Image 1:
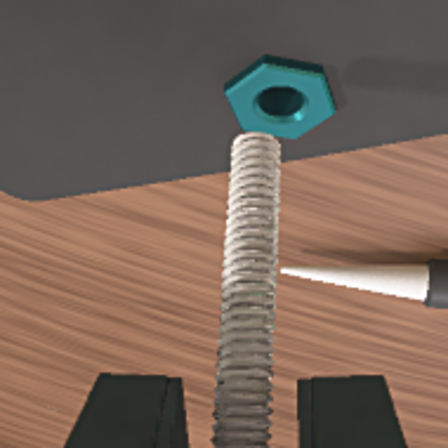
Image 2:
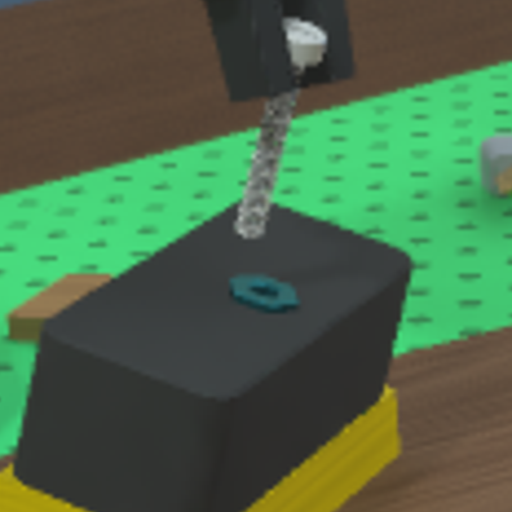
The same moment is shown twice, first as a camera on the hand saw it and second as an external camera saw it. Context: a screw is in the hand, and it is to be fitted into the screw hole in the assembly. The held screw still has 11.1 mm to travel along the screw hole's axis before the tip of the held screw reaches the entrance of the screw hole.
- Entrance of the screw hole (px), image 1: (280, 105)
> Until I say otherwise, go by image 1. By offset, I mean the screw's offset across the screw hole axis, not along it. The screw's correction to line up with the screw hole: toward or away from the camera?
Away
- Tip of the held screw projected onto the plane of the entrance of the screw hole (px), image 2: (237, 281)
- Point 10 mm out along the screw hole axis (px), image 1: (280, 164)
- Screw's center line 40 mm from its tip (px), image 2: (293, 51)
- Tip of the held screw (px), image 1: (256, 145)
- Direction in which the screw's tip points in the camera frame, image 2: [-0.21, 0.93, 0.31]
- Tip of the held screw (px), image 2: (248, 231)
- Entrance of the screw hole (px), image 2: (265, 289)
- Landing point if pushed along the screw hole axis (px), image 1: (258, 79)
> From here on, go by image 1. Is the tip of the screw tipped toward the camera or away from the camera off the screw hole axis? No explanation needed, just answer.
Toward
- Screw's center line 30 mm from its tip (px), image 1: (244, 385)
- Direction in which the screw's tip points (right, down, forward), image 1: [0.02, -0.76, 0.65]
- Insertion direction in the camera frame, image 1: [0.00, -0.73, 0.68]
